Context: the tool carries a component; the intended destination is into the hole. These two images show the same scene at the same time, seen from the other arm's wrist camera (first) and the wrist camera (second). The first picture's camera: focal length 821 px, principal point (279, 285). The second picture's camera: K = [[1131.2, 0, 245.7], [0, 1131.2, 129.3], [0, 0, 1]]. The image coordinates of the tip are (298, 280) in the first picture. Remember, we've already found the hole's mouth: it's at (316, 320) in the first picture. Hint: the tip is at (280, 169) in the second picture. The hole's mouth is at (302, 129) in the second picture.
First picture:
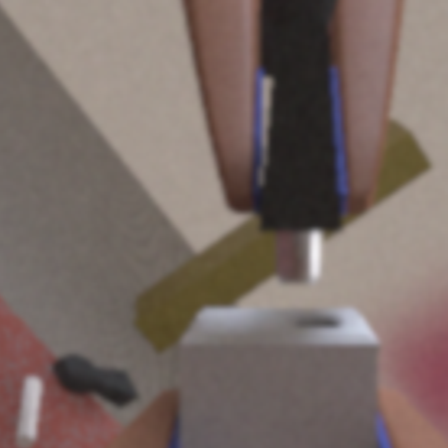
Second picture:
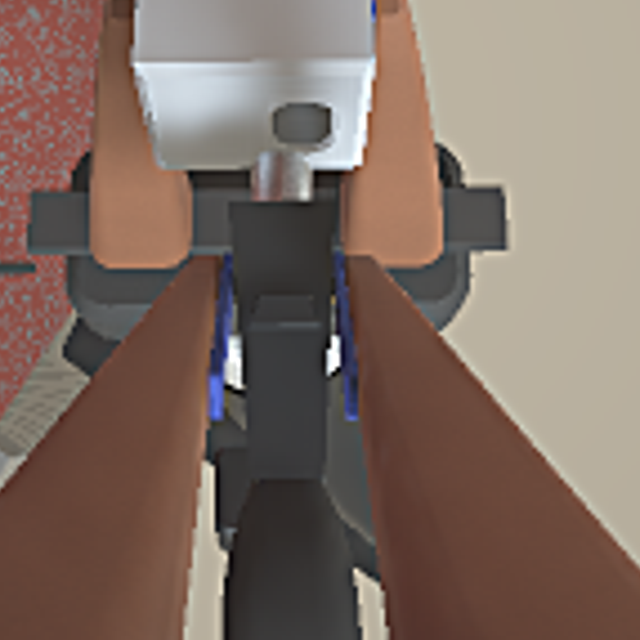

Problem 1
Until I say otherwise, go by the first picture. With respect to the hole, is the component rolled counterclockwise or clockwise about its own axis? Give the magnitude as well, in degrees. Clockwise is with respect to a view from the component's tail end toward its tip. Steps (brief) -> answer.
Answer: Across its tip, its midline runs from (278, 280) to (318, 280)
Matched to the hole, that would run from (278, 280) to (318, 280)
So it's rolled about 0°
=> 0°

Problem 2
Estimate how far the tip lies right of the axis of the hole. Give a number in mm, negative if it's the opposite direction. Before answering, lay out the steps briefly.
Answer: Tip at (298, 280), hole at (316, 320)
Gap along the axis ≈ 7.5 mm
Pushed straight in, it lands at (298, 319)
Its miss has a component of 18.1 px left
Scale that way ≈ 5.26 px/mm
Offset = 18.1 / 5.26 = 3.4 mm
=> -3.4

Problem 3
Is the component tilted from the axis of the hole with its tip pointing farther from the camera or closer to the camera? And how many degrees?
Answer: 0°

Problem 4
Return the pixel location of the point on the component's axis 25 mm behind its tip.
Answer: (299, 147)

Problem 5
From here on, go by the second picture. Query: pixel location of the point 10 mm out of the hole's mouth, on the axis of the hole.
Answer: (303, 188)

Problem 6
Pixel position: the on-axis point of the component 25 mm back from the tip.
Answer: (284, 330)

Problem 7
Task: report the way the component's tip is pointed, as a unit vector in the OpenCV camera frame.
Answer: [-0.01, -0.88, 0.47]

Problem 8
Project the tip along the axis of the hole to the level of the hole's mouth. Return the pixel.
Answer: (280, 124)

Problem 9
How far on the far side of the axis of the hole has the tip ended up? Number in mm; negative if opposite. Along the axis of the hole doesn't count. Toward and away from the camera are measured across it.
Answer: -1.5
